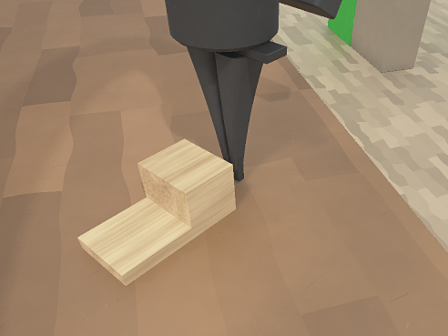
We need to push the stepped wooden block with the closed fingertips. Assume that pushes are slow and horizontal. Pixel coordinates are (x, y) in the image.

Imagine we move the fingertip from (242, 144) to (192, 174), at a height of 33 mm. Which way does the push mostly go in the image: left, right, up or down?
left

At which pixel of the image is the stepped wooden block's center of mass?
(176, 199)

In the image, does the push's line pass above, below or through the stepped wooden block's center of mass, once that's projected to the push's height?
Through it

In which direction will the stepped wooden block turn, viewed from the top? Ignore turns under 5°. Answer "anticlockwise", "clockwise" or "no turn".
no turn
